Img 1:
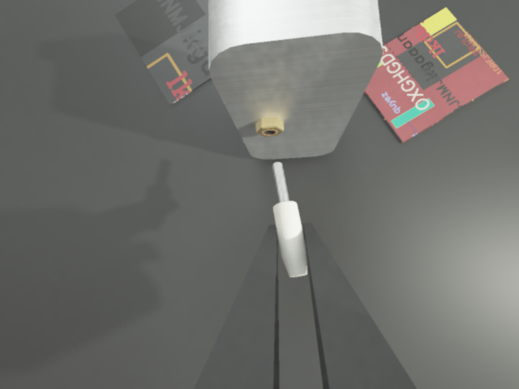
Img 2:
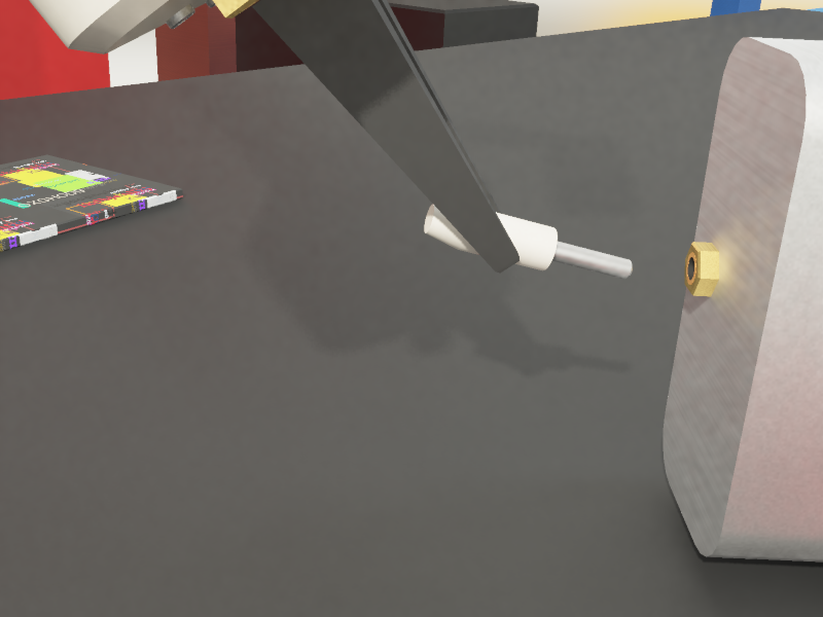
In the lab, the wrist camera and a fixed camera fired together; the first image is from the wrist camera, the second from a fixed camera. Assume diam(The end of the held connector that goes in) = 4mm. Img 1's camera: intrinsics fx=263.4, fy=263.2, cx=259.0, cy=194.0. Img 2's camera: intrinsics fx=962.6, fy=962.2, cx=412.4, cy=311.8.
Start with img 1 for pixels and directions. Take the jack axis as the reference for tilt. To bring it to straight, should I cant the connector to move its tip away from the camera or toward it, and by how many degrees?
Tip toward the camera, 15°
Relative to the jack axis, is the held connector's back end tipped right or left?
Right
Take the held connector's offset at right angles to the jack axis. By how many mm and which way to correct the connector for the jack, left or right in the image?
2 mm left
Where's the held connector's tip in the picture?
(276, 163)
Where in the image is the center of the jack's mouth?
(269, 132)
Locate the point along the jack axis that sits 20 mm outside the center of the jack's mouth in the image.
(271, 181)
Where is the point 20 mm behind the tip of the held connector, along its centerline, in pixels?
(285, 211)
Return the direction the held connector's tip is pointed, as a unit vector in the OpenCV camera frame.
[-0.14, -0.91, 0.40]
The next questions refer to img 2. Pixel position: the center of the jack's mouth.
(691, 268)
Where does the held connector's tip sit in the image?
(629, 270)
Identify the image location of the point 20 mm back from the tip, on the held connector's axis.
(538, 246)
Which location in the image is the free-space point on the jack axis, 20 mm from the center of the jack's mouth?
(593, 263)
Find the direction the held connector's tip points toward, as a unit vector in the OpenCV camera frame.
[0.95, 0.22, 0.23]
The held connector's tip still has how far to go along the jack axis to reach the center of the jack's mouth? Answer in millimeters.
13 mm
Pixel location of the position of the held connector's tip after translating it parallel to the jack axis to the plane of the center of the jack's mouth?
(693, 273)
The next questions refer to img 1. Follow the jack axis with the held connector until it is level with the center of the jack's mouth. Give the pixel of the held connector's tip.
(275, 132)
